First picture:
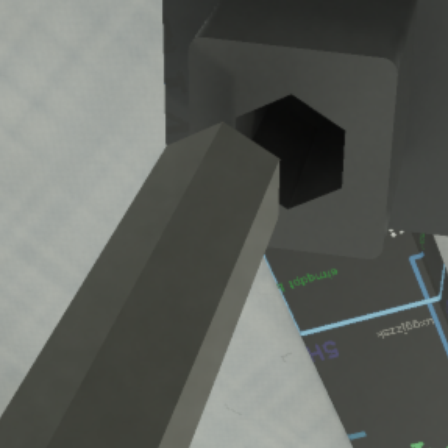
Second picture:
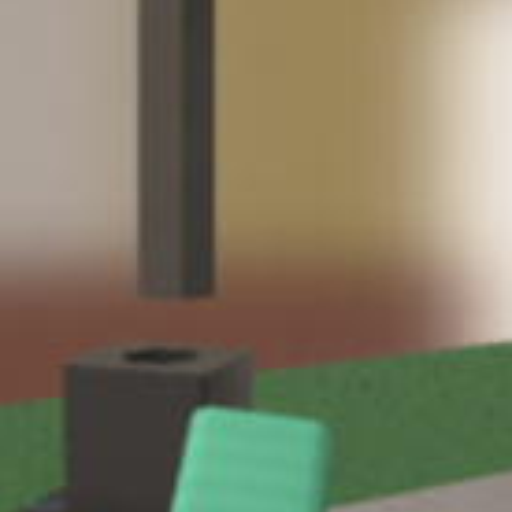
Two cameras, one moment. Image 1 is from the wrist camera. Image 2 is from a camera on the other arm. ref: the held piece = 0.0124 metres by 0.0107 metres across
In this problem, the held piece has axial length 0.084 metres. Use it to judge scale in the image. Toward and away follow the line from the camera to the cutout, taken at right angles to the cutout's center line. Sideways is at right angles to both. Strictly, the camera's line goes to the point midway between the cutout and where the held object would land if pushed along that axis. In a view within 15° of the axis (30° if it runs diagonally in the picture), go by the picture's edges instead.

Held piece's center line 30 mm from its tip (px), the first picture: (136, 358)
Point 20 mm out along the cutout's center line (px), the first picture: (250, 249)
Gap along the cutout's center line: 8.3 mm
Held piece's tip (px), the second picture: (175, 295)
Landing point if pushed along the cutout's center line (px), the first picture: (240, 145)
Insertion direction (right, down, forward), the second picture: [0.00, 1.00, 0.04]
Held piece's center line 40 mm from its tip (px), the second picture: (176, 26)
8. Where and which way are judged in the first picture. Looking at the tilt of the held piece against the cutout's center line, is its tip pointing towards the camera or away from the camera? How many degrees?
0 deg
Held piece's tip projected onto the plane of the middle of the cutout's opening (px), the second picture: (175, 350)
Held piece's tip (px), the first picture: (223, 182)
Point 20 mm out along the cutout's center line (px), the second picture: (161, 219)
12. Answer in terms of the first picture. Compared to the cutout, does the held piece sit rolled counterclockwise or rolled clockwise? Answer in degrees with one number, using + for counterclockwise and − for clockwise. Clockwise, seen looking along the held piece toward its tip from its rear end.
0
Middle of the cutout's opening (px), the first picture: (289, 153)
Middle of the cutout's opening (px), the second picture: (161, 356)
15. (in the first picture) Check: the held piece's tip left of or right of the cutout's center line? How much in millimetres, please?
Left, 4.7 mm
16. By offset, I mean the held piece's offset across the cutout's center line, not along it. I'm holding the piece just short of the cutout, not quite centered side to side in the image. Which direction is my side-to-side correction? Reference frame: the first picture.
Rightward.
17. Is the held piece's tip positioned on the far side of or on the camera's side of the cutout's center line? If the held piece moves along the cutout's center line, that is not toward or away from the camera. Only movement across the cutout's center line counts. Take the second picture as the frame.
Far side
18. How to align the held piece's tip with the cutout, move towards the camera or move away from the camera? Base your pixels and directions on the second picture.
Towards
